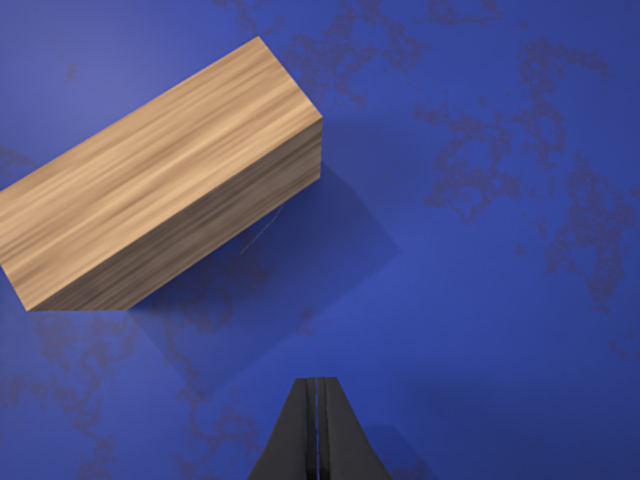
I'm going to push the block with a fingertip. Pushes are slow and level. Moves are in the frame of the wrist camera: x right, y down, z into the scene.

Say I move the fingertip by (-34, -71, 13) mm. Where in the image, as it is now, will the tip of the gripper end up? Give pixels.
(201, 124)

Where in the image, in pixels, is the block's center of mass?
(183, 190)

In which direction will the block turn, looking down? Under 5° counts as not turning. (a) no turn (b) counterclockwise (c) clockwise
b

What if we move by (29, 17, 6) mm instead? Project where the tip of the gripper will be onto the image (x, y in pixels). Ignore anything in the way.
(421, 435)

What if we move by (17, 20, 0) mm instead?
(382, 461)

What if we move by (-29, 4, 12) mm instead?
(217, 380)

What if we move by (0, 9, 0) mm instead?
(316, 420)

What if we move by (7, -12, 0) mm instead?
(341, 336)

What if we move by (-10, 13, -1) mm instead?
(277, 438)
